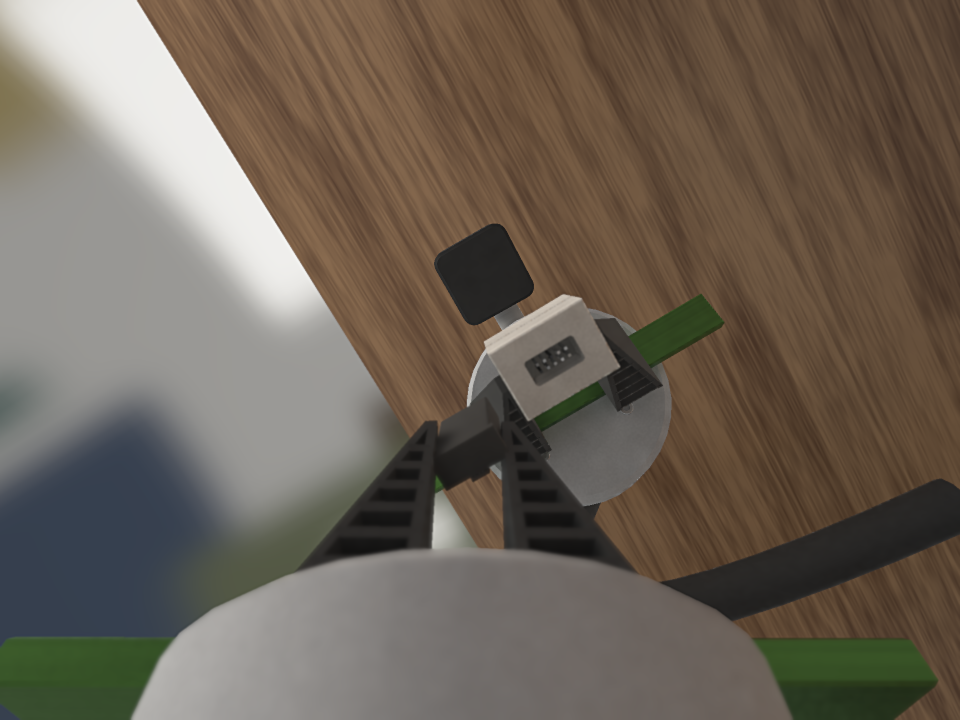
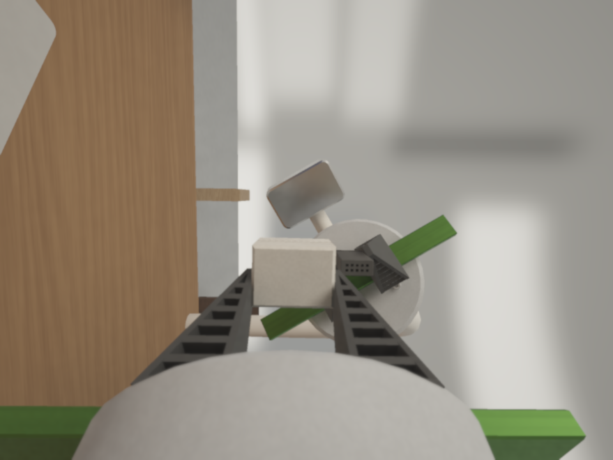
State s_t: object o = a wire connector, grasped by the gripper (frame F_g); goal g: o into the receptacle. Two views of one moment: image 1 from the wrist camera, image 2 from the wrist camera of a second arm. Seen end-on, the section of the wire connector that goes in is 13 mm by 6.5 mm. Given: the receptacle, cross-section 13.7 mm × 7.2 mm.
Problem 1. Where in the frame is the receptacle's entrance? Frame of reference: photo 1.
[554, 361]
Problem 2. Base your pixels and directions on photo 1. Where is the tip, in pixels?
[469, 420]
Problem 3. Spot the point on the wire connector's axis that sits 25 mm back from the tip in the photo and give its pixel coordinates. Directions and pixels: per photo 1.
[469, 458]
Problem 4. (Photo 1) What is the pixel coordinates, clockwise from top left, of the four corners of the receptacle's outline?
[522, 363], [571, 334], [586, 359], [537, 387]
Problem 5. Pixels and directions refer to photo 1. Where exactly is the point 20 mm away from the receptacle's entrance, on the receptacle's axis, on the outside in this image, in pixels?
[572, 378]
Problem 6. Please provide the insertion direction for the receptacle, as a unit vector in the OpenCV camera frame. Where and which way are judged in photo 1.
[-0.03, -0.17, 0.98]
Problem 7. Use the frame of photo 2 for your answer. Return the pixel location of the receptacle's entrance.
[293, 263]
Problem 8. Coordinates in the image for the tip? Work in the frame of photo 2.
[357, 267]
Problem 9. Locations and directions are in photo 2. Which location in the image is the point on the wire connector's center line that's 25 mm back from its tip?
[347, 257]
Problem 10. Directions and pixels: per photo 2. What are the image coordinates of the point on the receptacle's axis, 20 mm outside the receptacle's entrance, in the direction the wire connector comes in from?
[293, 255]
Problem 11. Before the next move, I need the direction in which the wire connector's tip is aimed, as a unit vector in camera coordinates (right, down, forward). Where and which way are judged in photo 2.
[0.02, 0.08, -1.00]
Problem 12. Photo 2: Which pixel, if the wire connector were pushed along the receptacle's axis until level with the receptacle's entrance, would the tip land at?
[358, 268]
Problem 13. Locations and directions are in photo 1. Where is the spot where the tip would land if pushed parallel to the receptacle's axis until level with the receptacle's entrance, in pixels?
[469, 418]
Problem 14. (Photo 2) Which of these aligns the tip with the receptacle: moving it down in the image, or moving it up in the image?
Up
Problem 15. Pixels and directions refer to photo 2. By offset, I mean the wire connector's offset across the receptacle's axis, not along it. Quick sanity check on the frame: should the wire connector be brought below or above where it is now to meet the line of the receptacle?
Above
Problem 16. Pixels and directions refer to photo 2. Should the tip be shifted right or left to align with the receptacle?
Left
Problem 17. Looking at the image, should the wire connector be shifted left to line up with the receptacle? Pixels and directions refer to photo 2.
Yes
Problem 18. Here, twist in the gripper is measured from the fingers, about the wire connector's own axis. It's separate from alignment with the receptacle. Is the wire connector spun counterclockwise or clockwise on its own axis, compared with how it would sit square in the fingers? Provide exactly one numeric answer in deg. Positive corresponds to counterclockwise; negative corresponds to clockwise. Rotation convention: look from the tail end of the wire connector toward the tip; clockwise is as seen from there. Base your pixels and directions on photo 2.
31.3
